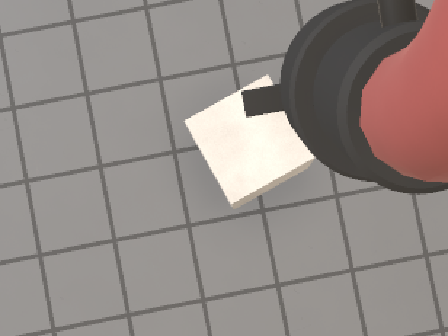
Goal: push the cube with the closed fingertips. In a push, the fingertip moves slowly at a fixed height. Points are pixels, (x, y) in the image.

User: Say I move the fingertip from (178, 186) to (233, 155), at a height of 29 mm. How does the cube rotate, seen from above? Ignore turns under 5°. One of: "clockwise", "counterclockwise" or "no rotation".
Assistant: no rotation
